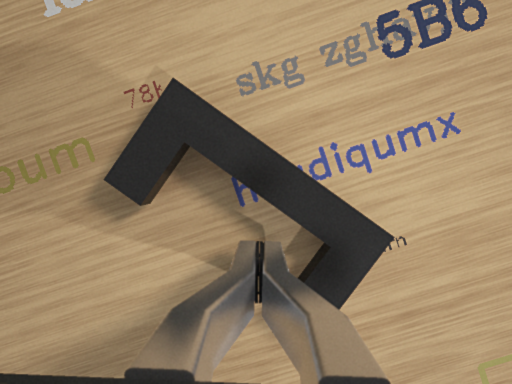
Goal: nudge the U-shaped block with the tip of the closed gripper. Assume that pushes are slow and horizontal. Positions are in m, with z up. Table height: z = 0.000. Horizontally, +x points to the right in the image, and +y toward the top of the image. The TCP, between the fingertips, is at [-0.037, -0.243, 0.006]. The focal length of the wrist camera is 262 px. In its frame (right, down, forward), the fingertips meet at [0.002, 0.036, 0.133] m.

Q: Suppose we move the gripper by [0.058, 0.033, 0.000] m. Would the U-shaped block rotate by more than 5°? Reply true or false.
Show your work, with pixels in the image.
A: The push goes from [259, 262] to [377, 196].
In the image, it goes mostly right.
The center of mass is at [258, 194].
The push's line passes below the center of mass.
Pushing right, below the center of mass, turns it counterclockwise.
Answer: true

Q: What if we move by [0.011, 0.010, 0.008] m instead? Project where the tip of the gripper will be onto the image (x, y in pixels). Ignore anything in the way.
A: [281, 246]

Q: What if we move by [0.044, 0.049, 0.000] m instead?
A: [348, 164]

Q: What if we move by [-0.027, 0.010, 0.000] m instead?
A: [206, 242]

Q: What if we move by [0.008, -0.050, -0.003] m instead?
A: [274, 353]
